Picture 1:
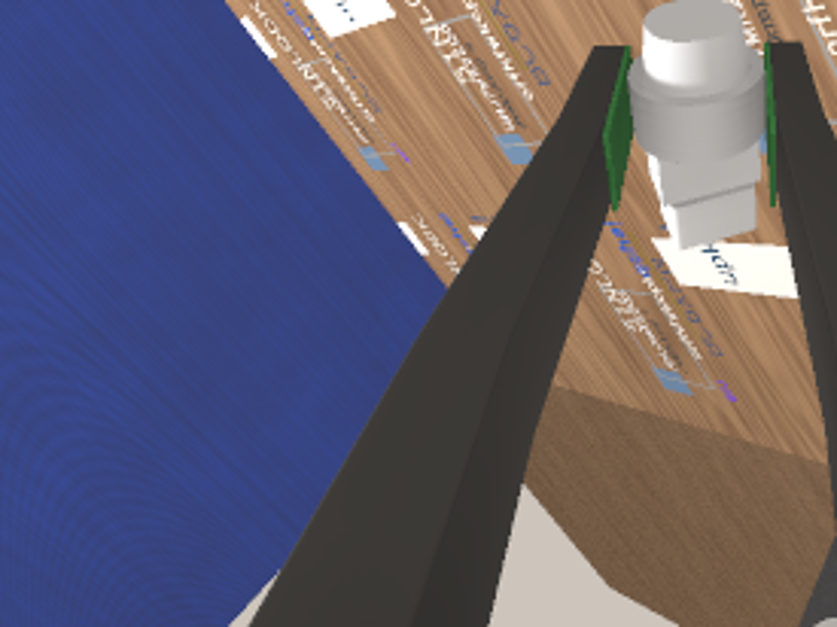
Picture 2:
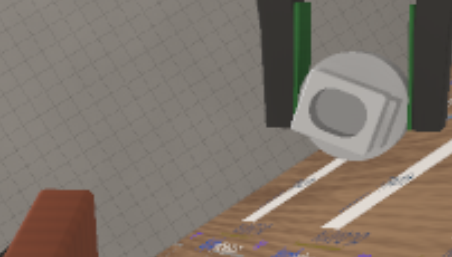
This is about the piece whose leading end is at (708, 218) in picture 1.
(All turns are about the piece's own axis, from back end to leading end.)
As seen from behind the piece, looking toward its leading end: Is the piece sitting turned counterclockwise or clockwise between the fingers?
counterclockwise
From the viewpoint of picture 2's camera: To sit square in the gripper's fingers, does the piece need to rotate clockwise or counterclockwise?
counterclockwise
